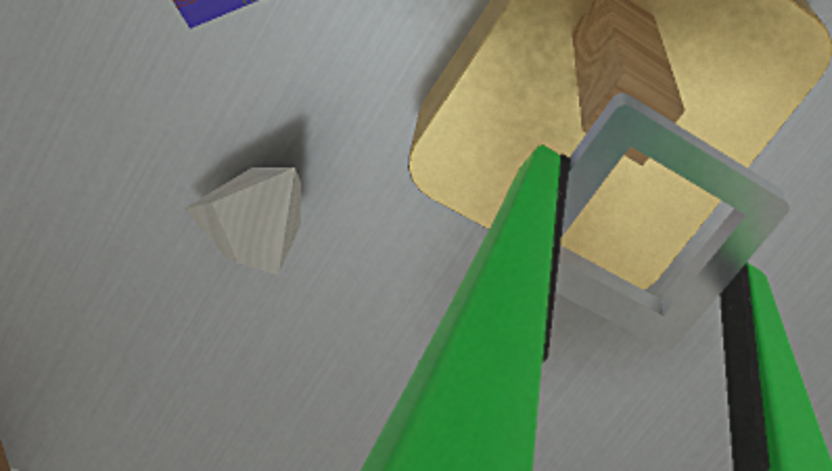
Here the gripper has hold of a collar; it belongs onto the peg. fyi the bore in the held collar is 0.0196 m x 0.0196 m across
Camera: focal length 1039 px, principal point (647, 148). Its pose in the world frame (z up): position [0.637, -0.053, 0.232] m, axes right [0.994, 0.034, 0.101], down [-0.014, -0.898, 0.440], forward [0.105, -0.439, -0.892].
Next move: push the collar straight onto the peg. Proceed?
Yes. It's lined up and straight, so guide it straight on.

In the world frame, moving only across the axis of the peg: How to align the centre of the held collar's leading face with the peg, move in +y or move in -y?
+y

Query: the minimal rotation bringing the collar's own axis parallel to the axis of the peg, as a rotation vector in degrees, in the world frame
[0, 0, 0]

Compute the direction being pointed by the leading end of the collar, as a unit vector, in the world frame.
[0.00, 0.00, -1.00]

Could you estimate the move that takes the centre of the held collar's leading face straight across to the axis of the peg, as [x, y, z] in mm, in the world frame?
[1.3, 0.9, 0.0]
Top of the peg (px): (633, 120)
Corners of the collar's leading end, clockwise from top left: (619, 88), (786, 191), (667, 335), (502, 247)
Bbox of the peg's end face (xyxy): [582, 72, 685, 166]
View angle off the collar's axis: 31°
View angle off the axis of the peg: 25°
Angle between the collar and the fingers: 10°
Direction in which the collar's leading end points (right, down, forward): [-0.10, -0.44, 0.89]
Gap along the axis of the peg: 32 mm
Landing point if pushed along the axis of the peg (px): (626, 125)
